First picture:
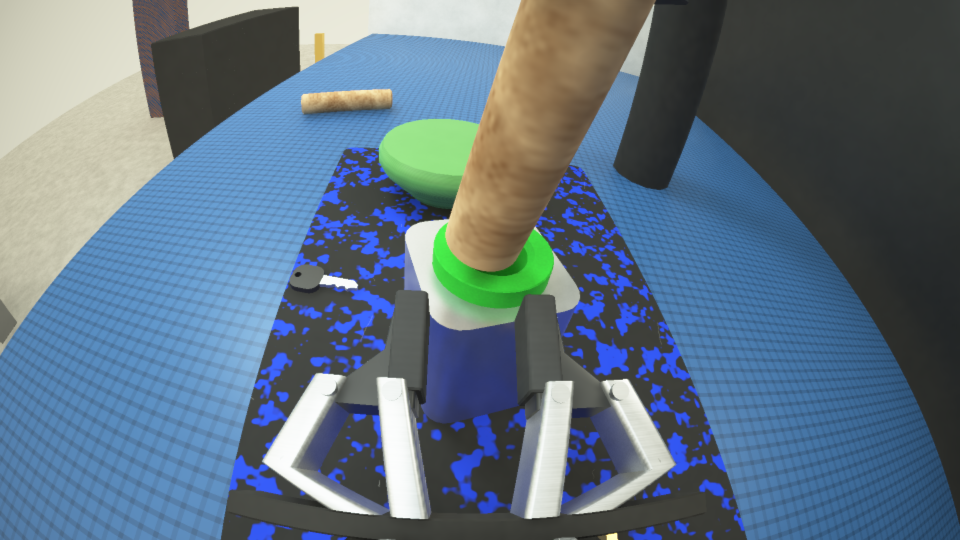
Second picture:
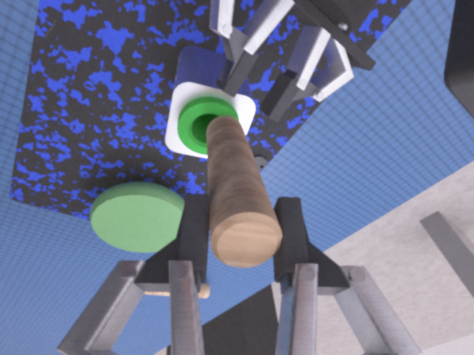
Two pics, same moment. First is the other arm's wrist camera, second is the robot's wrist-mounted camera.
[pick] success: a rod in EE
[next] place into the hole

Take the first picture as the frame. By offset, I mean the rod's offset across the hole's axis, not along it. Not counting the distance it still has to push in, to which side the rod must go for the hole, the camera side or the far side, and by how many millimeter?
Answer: To the far side, 9 mm.

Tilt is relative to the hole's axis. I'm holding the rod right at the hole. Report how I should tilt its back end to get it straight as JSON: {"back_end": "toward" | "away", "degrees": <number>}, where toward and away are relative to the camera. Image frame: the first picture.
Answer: {"back_end": "away", "degrees": 11}

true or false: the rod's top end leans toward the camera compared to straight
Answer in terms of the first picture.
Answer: true

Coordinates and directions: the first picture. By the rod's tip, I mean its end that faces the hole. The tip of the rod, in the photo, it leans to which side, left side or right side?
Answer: left

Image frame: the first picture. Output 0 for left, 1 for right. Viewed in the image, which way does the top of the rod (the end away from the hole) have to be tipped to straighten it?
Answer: 0

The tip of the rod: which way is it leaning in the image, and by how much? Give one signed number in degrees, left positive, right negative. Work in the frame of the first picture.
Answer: 9°

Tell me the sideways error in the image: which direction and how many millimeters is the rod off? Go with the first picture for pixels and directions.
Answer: Left, 4 mm
